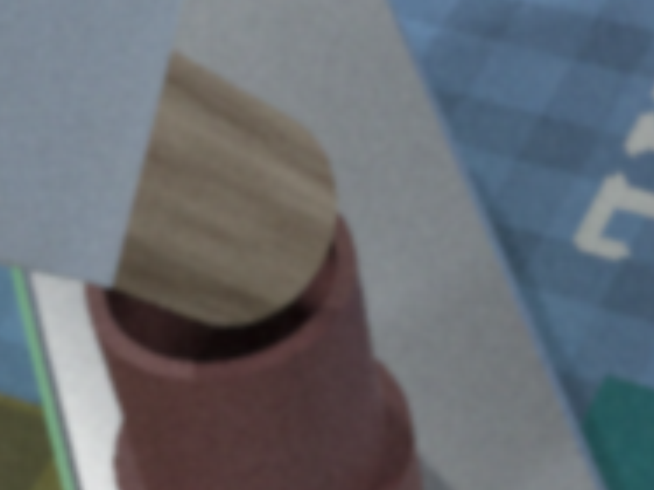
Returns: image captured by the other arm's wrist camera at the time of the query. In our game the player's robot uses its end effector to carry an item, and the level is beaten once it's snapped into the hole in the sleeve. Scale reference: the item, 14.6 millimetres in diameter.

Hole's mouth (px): (219, 271)
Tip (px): (237, 215)
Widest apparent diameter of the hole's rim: 236 px
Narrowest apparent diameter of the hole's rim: 174 px
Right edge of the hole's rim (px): (334, 243)
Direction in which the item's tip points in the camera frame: [0.44, 0.19, 0.88]
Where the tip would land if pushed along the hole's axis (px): (257, 300)
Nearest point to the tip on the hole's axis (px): (198, 185)
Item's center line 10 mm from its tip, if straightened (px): (212, 107)
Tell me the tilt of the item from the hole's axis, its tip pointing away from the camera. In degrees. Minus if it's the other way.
+22
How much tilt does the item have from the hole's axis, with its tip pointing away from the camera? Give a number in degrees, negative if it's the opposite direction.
+22
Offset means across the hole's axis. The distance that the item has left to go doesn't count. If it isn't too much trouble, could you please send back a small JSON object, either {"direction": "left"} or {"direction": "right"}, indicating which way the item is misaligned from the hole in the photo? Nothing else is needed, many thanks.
{"direction": "right"}
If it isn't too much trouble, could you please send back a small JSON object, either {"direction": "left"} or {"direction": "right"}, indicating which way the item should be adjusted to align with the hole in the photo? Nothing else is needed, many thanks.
{"direction": "left"}
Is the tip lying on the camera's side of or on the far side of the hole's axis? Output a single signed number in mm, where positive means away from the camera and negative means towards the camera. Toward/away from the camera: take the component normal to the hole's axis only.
-3.5
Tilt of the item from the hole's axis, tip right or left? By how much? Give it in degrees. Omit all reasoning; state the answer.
25 degrees right
